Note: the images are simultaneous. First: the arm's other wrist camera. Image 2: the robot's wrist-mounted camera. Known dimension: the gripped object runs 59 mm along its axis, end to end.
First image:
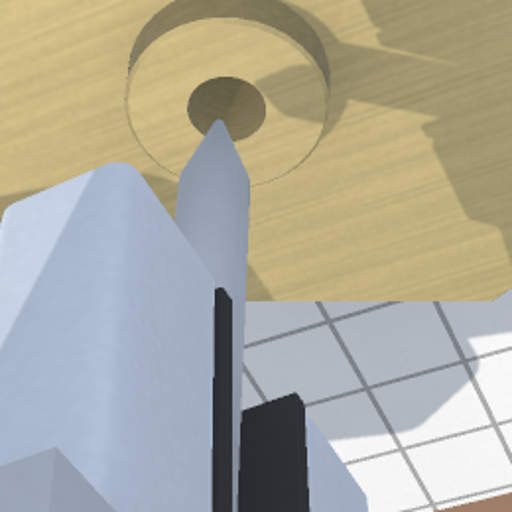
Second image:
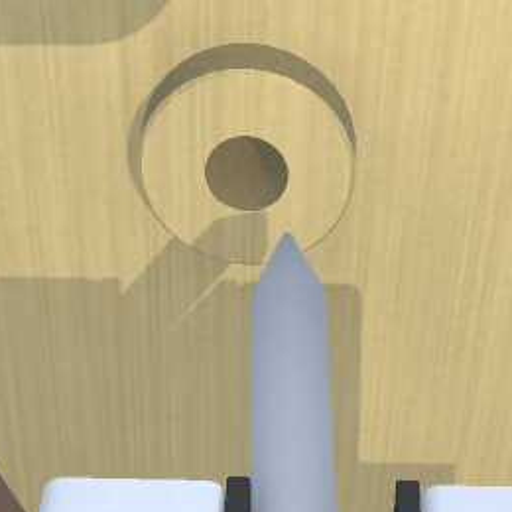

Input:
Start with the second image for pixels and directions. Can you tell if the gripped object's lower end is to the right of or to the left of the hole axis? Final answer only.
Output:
Right
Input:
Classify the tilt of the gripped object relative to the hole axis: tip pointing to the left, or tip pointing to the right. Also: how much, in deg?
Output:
Left, 2.0°
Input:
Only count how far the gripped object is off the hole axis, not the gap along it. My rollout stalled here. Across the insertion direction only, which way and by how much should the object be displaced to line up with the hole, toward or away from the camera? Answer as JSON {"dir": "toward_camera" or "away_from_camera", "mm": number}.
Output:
{"dir": "toward_camera", "mm": 1}
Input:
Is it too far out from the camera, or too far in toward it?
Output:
Too far out from the camera, 1 mm.
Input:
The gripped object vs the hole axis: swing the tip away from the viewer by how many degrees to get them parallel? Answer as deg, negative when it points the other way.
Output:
1.0
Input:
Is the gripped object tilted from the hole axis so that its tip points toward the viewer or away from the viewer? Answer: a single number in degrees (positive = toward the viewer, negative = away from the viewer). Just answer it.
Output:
1.0
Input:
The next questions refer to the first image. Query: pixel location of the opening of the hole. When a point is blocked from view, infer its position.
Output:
x=226, y=109
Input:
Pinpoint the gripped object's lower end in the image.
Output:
x=218, y=123
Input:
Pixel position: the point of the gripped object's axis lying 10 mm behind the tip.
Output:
x=214, y=192
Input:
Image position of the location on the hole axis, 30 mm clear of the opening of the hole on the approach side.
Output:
x=211, y=335
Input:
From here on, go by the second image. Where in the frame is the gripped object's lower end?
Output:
x=287, y=236
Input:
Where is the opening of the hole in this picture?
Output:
x=246, y=174
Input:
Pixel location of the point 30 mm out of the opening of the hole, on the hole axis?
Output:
x=229, y=384
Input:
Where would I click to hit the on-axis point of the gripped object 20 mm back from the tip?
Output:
x=290, y=385
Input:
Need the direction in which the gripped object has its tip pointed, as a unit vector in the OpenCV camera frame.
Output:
[-0.05, -0.71, 0.70]
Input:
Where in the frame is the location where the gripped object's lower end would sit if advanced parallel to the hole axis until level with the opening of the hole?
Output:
x=289, y=190
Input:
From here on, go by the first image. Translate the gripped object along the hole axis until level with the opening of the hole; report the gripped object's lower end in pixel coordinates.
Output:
x=222, y=73
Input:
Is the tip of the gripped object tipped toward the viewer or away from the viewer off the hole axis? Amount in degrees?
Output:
Away, 2.2°
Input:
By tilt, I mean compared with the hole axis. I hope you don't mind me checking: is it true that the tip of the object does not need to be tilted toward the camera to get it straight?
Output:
No
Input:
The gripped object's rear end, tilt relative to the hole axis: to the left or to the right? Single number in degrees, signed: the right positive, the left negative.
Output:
0.0
